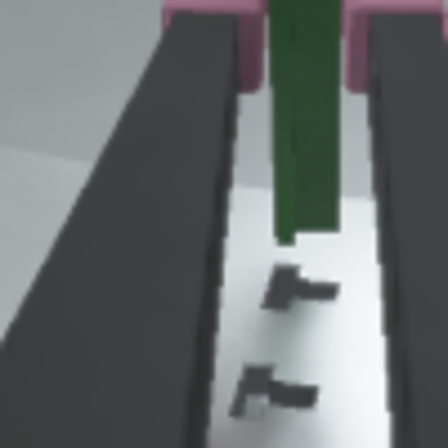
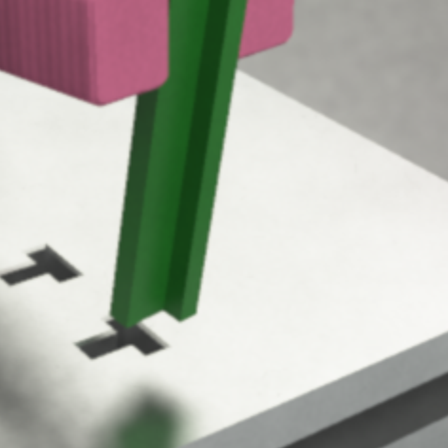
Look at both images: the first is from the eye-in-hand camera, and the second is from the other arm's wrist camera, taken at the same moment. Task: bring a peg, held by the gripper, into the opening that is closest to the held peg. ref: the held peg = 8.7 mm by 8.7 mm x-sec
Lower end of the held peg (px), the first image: (308, 226)
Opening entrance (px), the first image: (303, 288)
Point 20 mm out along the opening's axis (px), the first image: (307, 180)
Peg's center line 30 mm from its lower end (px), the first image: (305, 35)
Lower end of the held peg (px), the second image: (144, 309)
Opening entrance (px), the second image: (115, 339)
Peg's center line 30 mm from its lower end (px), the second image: (176, 82)
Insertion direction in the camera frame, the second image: [-0.03, 0.90, 0.44]
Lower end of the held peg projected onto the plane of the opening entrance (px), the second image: (142, 359)
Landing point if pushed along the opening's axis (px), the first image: (306, 263)
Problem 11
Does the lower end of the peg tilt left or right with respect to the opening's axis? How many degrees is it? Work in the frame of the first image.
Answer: Right, 2.1°
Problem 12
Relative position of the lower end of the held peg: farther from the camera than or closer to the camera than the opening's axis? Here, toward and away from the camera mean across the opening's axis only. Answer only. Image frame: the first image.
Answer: Farther
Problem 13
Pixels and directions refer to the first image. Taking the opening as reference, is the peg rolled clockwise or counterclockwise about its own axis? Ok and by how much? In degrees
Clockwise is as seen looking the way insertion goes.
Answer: Counterclockwise, 8.7°
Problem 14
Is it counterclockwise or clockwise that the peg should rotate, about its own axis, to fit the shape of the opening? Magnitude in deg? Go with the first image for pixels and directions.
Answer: Clockwise, 8.7°
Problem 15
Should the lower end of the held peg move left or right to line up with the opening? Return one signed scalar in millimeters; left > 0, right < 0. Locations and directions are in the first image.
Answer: 0.3
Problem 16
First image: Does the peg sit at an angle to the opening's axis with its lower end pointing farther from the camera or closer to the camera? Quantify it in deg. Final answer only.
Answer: Closer, 4.8°
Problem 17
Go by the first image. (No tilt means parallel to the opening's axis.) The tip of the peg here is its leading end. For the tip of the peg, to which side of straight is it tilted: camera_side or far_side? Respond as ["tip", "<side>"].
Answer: ["tip", "camera_side"]
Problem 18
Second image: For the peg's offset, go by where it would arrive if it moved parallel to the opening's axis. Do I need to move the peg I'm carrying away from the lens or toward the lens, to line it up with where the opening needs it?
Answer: I need to move it away from the lens.
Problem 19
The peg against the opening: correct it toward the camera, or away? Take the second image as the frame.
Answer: away
